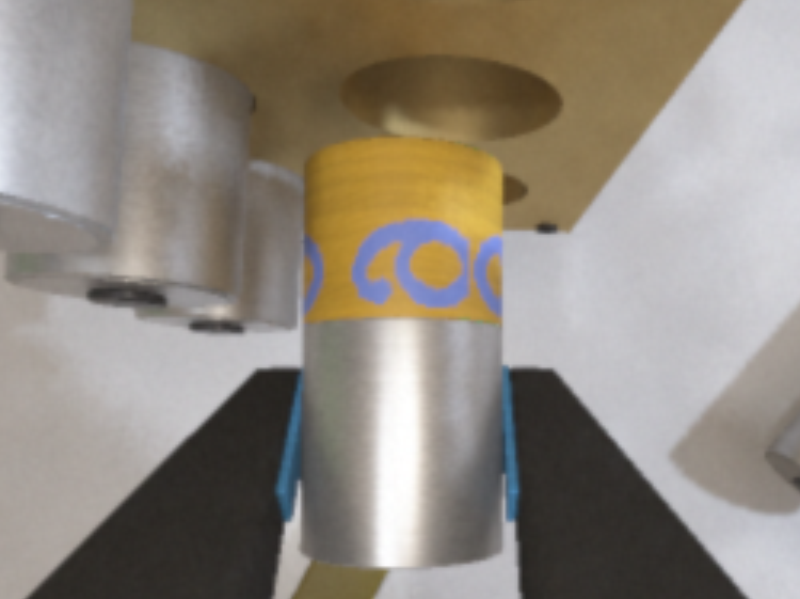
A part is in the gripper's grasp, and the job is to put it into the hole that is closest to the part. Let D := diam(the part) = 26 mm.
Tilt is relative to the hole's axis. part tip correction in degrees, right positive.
3
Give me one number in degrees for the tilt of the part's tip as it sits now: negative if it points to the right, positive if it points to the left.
+3°
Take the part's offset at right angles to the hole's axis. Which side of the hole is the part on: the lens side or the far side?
the far side
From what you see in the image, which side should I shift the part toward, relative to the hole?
The right
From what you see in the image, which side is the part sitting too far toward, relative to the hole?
The left
